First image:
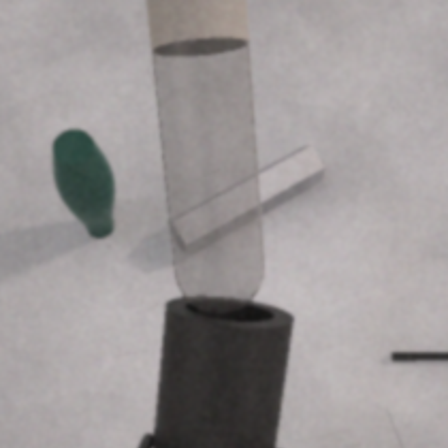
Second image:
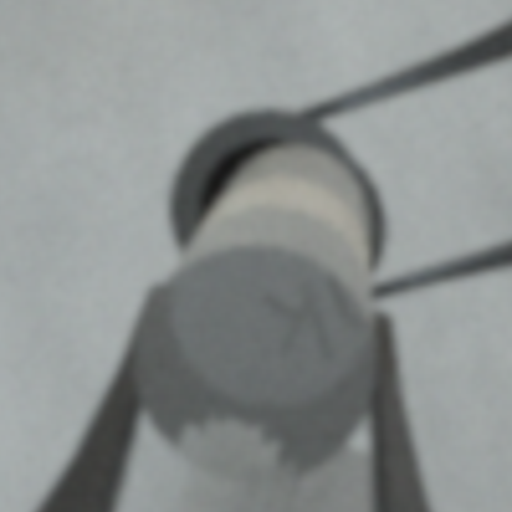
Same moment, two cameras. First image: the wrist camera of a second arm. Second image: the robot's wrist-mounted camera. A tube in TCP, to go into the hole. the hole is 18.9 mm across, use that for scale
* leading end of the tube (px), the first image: (222, 311)
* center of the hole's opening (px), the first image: (229, 310)
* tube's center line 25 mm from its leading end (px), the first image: (212, 186)
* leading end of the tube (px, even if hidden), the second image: (296, 207)
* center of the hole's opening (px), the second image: (267, 206)
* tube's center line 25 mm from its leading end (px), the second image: (290, 232)
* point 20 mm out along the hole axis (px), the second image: (252, 195)
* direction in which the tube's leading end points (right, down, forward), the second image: [0.05, -0.05, 1.00]
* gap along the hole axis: 0 mm
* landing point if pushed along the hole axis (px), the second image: (297, 208)
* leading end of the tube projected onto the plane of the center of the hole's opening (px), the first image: (222, 313)
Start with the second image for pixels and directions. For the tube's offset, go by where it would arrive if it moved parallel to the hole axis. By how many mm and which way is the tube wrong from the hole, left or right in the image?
4 mm right
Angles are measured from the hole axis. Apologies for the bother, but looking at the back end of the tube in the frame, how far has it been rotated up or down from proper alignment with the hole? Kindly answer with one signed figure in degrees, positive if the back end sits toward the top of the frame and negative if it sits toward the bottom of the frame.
-11°
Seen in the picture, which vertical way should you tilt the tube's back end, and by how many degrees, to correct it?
Up, 11°
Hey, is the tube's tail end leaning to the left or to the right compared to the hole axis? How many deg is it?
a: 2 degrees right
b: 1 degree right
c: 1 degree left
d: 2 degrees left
a
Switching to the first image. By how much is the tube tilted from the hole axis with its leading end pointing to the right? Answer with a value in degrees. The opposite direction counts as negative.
+11
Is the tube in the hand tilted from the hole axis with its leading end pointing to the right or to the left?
right
